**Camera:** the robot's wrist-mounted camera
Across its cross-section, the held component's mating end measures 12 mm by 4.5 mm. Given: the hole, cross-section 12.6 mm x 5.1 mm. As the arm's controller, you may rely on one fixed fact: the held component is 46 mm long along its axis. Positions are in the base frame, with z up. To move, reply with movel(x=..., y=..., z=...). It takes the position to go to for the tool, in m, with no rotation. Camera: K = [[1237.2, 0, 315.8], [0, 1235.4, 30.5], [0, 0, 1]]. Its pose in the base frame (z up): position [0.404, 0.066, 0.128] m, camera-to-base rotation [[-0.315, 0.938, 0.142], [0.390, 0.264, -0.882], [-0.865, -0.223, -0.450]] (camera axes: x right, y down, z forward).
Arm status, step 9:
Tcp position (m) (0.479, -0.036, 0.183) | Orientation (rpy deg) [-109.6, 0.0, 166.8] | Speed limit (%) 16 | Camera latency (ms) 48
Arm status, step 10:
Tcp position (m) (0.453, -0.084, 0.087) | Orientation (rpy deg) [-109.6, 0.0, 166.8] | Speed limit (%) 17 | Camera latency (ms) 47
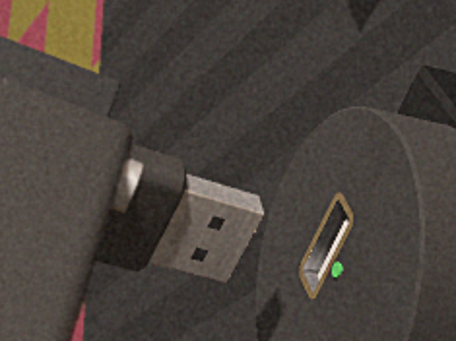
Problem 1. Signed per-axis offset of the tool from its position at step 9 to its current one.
(-0.026, -0.048, -0.096)
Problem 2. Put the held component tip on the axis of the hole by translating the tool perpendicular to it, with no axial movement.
movel(x=0.451, y=-0.082, z=0.087)
